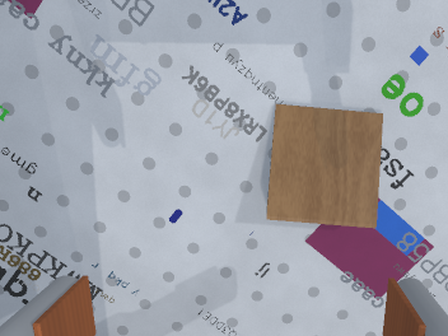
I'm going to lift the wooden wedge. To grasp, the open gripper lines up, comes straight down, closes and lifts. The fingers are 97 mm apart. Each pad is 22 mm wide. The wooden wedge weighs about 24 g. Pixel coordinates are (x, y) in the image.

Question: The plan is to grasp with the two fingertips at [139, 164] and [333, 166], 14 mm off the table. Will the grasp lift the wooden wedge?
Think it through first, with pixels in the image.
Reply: Way in: a finger hits the wooden wedge at [334, 187].
Answer: No.
